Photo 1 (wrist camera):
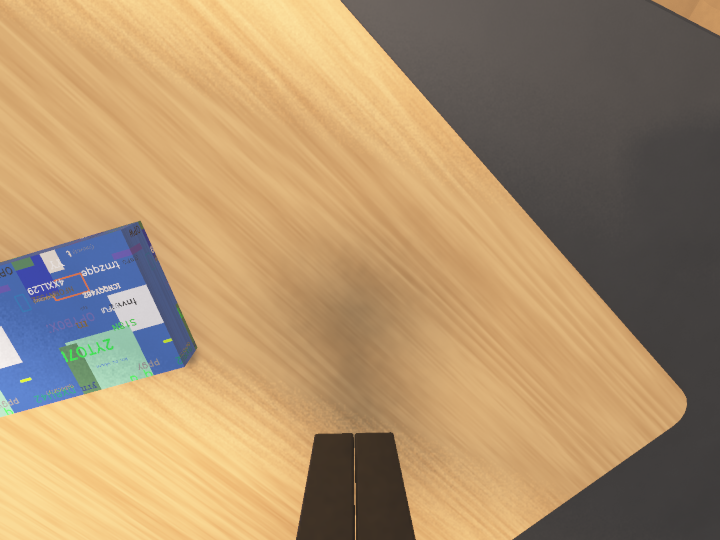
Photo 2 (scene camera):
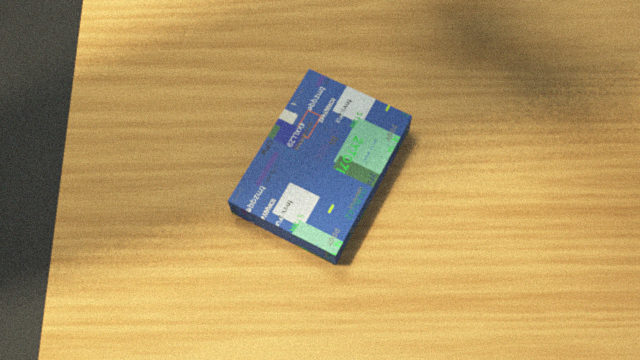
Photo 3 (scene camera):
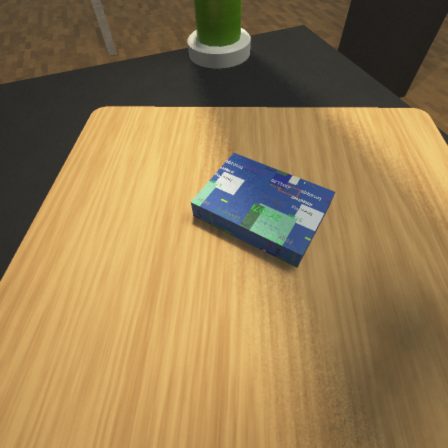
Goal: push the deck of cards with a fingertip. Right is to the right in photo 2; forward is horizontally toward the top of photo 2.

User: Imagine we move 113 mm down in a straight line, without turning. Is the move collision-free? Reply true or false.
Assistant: true
